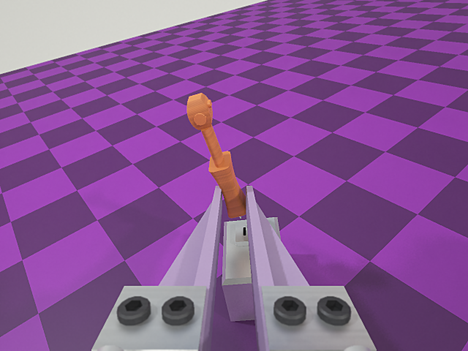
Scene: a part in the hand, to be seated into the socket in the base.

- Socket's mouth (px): [244, 231]
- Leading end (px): [240, 215]
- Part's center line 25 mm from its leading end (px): [224, 172]
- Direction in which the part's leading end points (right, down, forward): [0.29, 0.78, 0.56]
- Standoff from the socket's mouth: 6.8 mm
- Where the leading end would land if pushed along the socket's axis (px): [242, 225]

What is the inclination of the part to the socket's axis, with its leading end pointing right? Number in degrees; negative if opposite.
9

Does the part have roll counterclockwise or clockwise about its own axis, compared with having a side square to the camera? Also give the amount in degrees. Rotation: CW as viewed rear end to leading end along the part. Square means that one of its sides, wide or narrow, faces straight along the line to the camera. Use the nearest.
Unclear from this view: somewhere between 30 deg clockwise and 4 deg counterclockwise. I'd look again from closer, or from another side.

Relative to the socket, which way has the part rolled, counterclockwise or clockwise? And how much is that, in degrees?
Hard to tell from this view: probably between 11 deg clockwise and 23 deg counterclockwise. A closer look or another angle would help.

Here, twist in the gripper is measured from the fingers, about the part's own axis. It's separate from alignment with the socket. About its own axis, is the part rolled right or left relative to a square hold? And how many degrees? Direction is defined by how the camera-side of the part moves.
Can't tell exactly from this view: somewhere between 18 deg left and 16 deg right. A closer look or another angle would help.

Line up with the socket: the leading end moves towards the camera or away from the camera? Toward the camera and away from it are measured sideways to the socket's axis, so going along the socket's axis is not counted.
Towards

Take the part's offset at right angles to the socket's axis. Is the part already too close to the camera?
No
